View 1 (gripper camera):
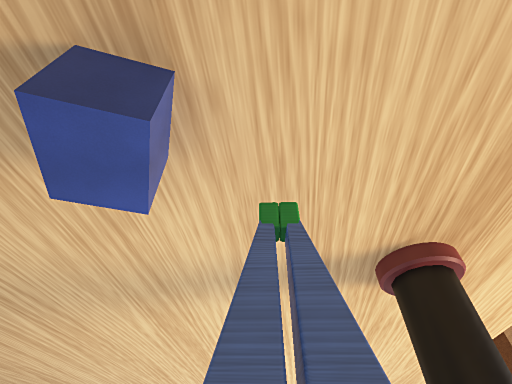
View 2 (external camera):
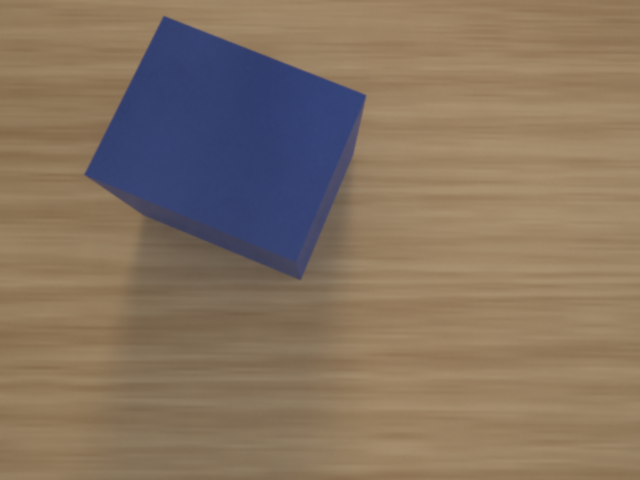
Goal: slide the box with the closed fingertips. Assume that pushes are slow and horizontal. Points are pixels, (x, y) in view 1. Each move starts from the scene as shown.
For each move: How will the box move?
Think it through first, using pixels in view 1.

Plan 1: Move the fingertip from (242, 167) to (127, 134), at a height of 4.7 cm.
Center of mass: (113, 133)
Looking along the push, its line passes 1.6 cm right of the center of mass.
Pushing on the right turns it counterclockwise.
Answer: It slides, and turns counterclockwise by about 20° (seen from above).

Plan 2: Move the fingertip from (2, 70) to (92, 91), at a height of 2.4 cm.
Center of mass: (113, 133)
Looking along the push, its line passes 2.1 cm left of the center of mass.
Pushing on the left turns it clockwise.
Answer: It slides, and turns clockwise by about 30° (seen from above).

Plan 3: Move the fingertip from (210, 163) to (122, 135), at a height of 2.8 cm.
Center of mass: (113, 133)
The line of the push goes through the center of mass.
That leaves almost no lever to turn it.
Answer: It slides along with almost no turn.
